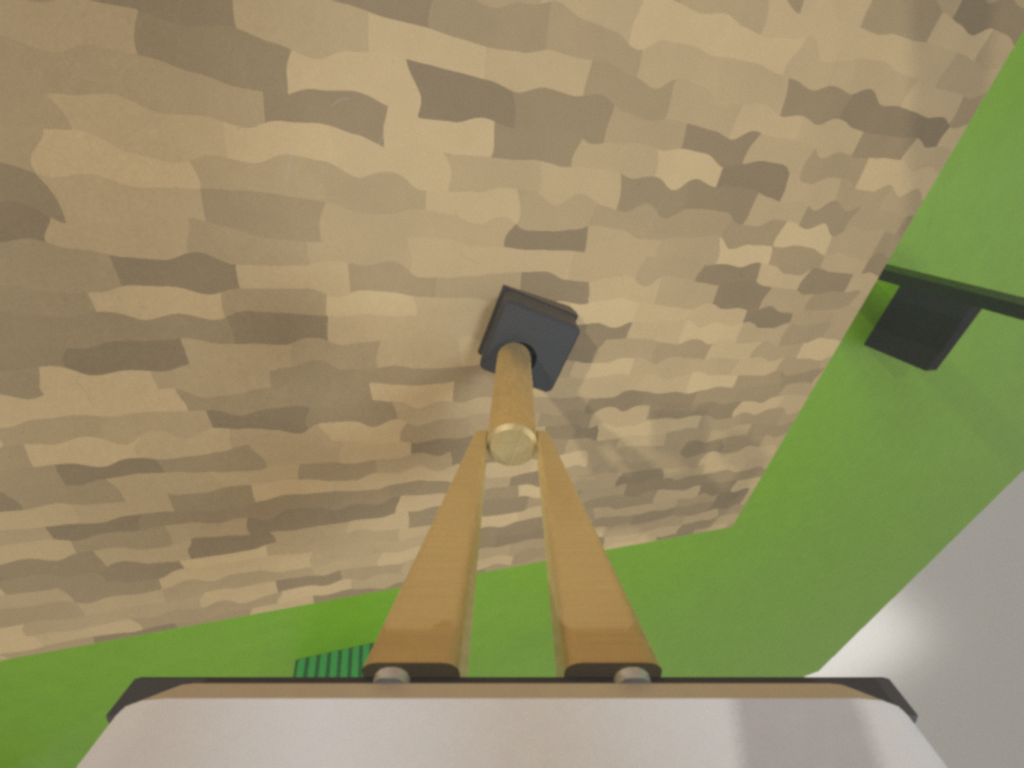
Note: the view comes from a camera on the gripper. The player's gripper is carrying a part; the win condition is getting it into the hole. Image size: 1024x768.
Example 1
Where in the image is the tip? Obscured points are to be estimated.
(513, 357)

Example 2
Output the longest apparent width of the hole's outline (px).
34 px

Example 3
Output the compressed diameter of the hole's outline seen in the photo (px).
31 px

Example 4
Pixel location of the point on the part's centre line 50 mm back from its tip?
(512, 402)

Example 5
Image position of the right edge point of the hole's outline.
(536, 357)

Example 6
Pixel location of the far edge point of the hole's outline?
(520, 373)

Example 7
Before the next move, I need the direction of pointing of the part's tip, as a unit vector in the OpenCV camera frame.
[0.01, -0.43, 0.91]

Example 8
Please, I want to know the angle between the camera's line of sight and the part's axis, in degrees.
21 degrees

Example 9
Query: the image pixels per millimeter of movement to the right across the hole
1.9

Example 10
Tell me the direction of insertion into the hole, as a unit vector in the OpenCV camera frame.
[0.00, -0.43, 0.90]

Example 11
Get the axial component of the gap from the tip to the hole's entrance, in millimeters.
5.2 mm

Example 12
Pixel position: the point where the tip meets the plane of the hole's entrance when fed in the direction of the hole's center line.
(513, 353)

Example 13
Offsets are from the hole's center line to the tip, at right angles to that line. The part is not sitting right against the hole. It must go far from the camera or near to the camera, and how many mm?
Far from the camera, by 2.7 mm.

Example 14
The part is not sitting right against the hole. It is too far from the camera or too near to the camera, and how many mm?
Too near to the camera, by 2.7 mm.

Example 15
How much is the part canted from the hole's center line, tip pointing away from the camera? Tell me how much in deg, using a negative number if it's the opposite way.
0
